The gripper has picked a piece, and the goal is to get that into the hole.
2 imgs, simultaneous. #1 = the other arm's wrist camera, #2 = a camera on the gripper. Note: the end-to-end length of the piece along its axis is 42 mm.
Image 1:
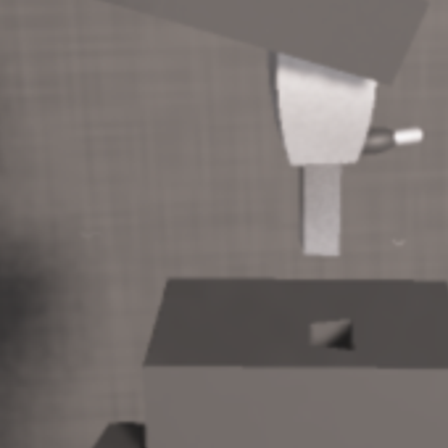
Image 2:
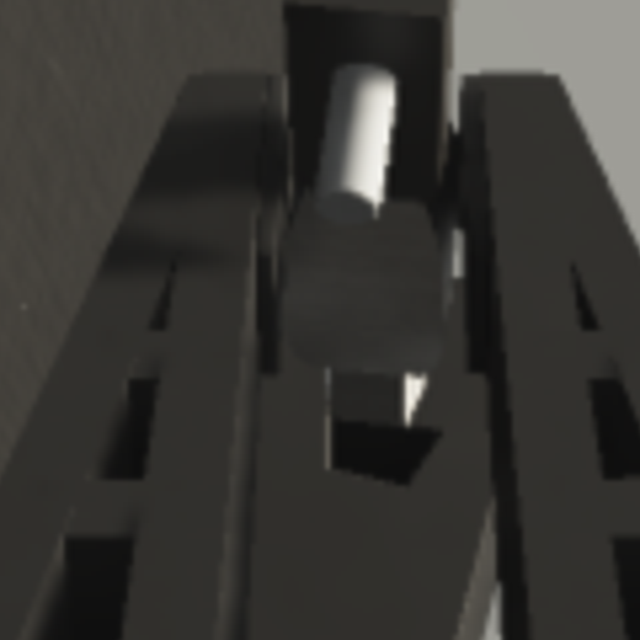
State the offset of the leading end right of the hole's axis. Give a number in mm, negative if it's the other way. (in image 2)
-0.2
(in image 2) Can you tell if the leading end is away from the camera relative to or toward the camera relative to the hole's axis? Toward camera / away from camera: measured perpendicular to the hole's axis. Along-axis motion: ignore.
toward
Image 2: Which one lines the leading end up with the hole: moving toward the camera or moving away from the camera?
away
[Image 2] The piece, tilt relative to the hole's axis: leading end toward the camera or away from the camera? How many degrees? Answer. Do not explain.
0°
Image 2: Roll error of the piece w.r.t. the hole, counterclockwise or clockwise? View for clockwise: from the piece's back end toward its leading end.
counterclockwise
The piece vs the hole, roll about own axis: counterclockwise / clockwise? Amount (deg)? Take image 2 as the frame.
counterclockwise, 8°
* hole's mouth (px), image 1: (331, 334)
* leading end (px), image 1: (317, 246)
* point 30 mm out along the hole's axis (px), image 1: (337, 26)
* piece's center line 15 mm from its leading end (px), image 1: (319, 89)
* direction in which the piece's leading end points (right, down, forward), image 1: [-0.01, 0.88, 0.47]
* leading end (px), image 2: (372, 399)
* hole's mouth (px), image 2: (375, 447)
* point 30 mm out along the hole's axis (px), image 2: (376, 191)
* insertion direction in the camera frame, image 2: [-0.01, 0.56, 0.83]
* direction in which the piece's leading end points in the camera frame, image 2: [-0.01, 0.56, 0.83]
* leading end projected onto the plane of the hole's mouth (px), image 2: (372, 470)
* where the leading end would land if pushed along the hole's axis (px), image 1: (316, 335)
